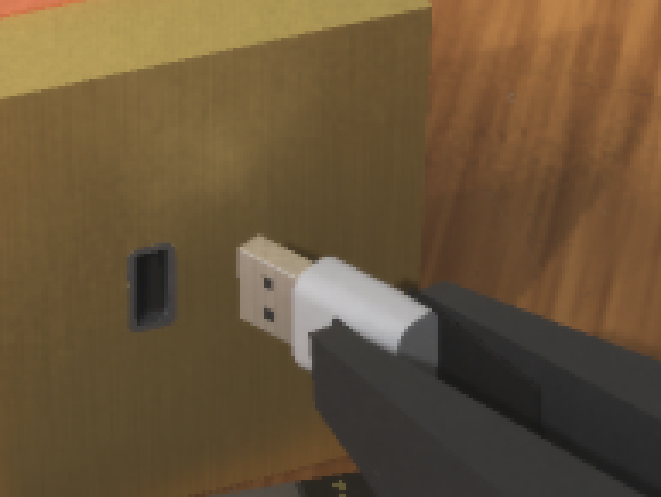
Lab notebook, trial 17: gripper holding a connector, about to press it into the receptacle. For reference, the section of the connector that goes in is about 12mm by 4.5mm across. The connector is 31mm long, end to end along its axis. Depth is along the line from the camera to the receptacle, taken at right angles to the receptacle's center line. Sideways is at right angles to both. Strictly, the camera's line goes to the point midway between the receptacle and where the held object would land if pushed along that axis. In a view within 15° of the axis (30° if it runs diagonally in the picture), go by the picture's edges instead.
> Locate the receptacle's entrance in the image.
(151, 287)
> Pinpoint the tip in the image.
(248, 275)
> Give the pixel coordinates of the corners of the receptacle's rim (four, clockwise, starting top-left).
(134, 256), (167, 248), (168, 319), (136, 326)
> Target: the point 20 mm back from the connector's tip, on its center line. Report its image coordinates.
(356, 332)
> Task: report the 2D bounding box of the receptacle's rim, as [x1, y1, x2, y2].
[134, 248, 168, 326]
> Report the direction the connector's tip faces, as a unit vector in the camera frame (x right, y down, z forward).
[-0.75, -0.44, 0.49]
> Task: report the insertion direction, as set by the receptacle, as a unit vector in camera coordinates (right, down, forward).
[-0.38, -0.64, 0.66]
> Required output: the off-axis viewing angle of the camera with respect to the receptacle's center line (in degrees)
42
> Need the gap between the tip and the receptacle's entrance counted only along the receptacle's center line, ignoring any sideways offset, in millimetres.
7.3
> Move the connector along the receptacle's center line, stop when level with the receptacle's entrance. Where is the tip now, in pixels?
(229, 246)
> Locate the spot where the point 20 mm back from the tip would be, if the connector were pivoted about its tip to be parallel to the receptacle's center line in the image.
(302, 360)
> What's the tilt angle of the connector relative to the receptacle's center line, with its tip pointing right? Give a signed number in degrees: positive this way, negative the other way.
-25
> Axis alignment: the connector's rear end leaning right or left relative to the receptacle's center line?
right
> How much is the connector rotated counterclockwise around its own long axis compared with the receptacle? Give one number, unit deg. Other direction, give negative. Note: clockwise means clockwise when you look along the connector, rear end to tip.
0
